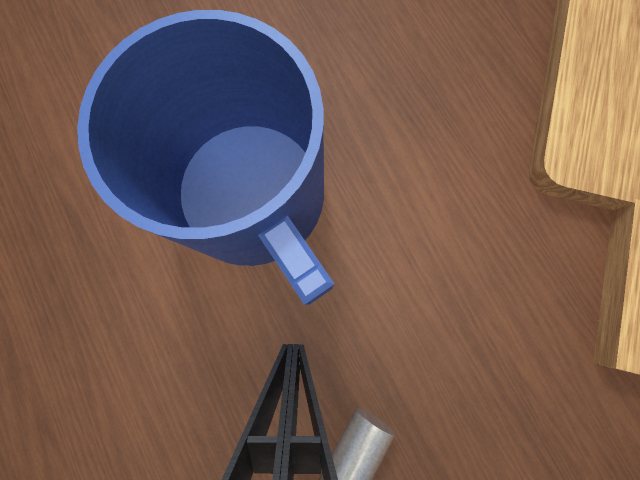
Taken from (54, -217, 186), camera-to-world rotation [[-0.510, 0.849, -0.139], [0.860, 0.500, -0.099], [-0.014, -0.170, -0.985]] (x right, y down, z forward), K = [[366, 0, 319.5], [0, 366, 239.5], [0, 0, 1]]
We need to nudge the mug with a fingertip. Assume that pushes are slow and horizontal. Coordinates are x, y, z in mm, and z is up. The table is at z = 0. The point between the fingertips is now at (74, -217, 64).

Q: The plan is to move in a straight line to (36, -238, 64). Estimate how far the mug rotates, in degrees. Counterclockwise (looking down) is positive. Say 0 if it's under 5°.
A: 15
